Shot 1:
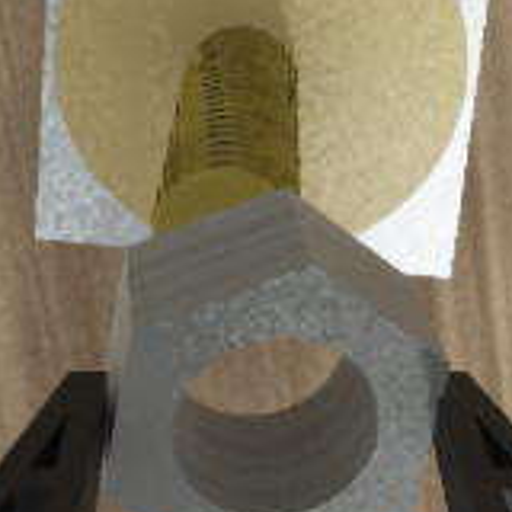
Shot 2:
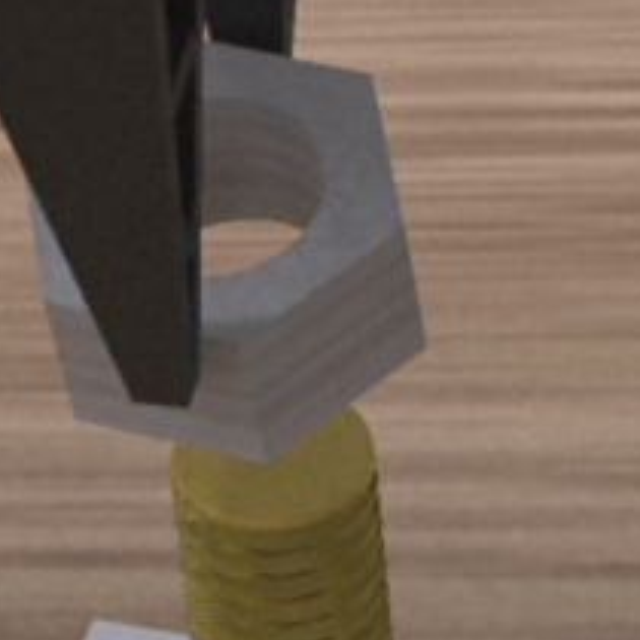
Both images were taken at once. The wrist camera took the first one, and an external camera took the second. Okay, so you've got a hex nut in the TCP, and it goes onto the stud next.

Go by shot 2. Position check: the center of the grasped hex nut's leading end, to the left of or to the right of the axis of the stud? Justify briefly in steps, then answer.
Leading end at (238, 308), stud at (271, 450)
Gap along the axis ≈ 21.9 mm
Pushed straight on, it lands at (256, 482)
Its miss has a component of 17.6 px left
Scale that way ≈ 10.76 px/mm
Offset = 17.6 / 10.76 = 1.6 mm
=> left
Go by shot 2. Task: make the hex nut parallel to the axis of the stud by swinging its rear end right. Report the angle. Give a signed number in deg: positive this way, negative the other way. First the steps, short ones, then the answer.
Leading end at (238, 308)
10 mm back along its center line: (221, 237)
If it were straight, that would be at (229, 225)
The difference has a component of 8.6 px left
At about 11.23 px/mm, that's 8.6 / 11.23 = 0.8 mm
Its rear end leans asin(0.8 / 10) = 5° that way, so its leading end points right
=> 5
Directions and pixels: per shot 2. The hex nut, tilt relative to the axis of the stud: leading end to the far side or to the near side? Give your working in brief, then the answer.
If it were straight, the hex nut would be seen about 48° from end-on
It's seen about 41° from end-on
Its rear end leans 48 - 41 = 7° to the near side, so its leading end points to the far side
=> far side
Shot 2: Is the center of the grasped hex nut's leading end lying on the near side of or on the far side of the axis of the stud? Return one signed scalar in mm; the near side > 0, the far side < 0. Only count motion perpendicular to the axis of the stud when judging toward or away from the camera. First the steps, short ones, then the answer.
Shot 2: leading end at (238, 308), stud at (271, 450)
Shot 1: leading end at (255, 334), stud at (225, 241)
Let g be the gap along the axis, d the offset away from shot 2's camera, and s the offset to the right in shot 2
s ≈ -1.6 mm
In shot 2 it looks 13.0 mm out along the axis: 0.72 g + 0.69 d = 13.0
In shot 1 it looks 4.3 mm across the axis (right is positive): -0.93 d - 0.37 s = 4.3
Solving: g = 21.9 mm, d = -4.0 mm
=> 4.0
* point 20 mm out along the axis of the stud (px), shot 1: (217, 321)
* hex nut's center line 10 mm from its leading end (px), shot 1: (267, 387)
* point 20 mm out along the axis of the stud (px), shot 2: (254, 291)
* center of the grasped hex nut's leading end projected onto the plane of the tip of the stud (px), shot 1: (259, 244)
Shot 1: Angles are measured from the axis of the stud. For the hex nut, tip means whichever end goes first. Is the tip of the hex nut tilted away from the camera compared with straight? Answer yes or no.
no
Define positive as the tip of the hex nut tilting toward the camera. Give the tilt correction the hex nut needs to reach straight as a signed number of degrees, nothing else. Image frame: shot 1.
-2
